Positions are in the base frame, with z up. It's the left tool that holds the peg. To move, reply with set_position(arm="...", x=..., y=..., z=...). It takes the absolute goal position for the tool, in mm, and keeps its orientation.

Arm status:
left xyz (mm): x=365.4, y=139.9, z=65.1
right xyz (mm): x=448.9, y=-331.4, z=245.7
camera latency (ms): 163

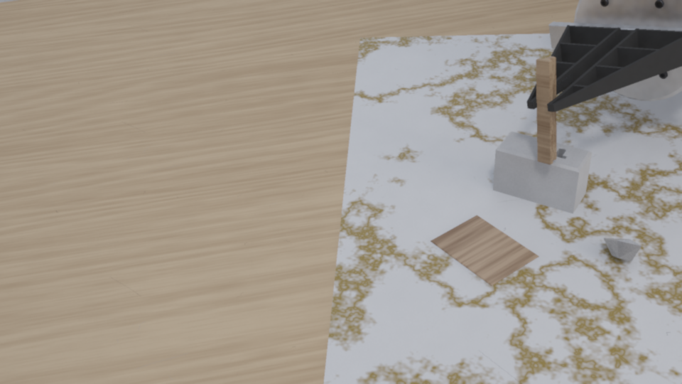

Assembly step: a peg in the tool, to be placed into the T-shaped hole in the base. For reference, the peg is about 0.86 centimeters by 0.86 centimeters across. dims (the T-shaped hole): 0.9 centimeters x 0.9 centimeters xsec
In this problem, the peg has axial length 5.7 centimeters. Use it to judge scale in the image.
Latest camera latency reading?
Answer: 163 ms

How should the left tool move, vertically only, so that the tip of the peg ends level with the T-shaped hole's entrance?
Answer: set_position(arm="left", x=365.4, y=139.9, z=62.5)

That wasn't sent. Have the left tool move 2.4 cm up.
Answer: set_position(arm="left", x=365.4, y=139.9, z=89.1)
